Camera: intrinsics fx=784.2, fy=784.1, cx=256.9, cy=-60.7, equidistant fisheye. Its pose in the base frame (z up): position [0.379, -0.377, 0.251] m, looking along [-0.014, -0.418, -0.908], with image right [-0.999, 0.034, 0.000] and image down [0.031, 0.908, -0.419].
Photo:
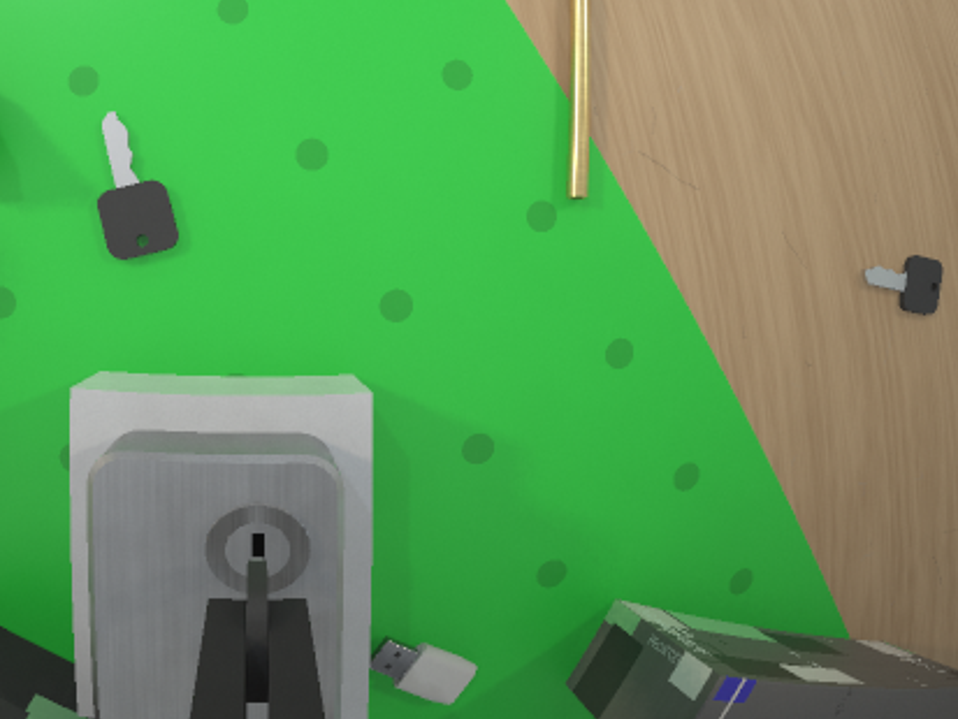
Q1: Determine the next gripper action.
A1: It's lined up and straight, so push it straight in.
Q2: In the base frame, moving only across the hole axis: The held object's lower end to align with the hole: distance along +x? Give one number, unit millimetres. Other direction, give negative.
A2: -0.1
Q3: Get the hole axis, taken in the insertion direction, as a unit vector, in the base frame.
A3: [0.00, 0.00, -1.00]
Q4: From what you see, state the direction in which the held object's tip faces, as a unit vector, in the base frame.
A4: [0.00, 0.00, -1.00]
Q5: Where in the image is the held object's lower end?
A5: (257, 562)
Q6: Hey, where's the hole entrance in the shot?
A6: (257, 550)
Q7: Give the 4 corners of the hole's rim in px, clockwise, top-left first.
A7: (251, 533), (264, 533), (264, 567), (251, 567)
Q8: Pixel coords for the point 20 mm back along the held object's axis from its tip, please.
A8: (257, 596)
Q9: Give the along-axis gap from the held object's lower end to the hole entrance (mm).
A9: 7.8
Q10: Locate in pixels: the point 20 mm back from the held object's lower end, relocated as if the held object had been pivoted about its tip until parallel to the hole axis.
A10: (257, 596)
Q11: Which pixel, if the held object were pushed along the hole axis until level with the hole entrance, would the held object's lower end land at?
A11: (257, 550)
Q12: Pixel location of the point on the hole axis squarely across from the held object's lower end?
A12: (257, 562)
